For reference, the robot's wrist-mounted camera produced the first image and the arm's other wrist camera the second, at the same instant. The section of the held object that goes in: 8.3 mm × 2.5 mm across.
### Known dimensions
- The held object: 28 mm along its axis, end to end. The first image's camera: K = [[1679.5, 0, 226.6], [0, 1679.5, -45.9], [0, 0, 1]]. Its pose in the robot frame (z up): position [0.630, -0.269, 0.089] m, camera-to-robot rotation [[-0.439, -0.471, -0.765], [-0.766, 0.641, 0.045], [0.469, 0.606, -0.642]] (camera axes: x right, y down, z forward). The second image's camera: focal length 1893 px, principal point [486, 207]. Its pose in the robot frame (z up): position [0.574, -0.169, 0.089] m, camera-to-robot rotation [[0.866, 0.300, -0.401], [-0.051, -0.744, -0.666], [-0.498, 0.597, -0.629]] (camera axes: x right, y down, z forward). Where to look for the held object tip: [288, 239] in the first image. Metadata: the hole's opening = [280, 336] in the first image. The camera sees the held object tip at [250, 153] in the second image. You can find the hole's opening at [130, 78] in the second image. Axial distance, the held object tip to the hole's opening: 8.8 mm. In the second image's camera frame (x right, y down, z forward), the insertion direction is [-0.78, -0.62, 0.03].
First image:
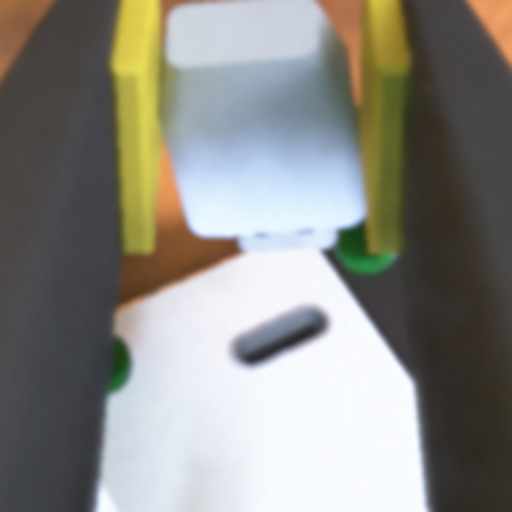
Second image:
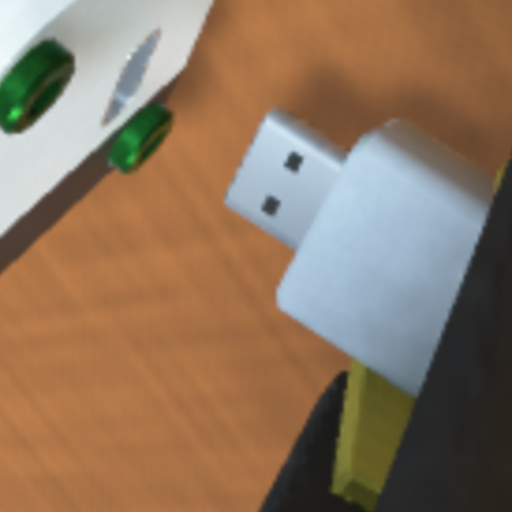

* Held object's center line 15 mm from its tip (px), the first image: [265, 136]
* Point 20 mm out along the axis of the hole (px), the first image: [282, 193]
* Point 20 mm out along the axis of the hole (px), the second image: [365, 265]
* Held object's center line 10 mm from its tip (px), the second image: [370, 232]
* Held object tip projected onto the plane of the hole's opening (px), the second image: [149, 74]
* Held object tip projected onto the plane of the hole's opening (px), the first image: [287, 300]
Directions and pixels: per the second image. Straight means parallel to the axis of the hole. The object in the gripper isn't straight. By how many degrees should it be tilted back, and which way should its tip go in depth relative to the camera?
6.9°, tip toward the camera
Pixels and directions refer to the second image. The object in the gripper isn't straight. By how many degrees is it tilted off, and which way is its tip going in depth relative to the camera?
6.9°, tip away from the camera
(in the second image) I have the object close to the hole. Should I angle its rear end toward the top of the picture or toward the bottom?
Bottom
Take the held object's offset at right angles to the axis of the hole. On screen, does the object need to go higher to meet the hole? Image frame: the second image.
No
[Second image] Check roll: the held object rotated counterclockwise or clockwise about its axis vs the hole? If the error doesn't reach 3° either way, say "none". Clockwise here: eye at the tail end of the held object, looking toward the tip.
Clockwise
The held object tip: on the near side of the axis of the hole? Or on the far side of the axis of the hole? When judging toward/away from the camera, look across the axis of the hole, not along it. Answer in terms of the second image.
Far side
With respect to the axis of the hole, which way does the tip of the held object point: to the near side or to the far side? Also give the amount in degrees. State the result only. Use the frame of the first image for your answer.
Far side, 4.2°
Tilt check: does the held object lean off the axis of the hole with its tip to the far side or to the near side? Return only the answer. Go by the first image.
Far side
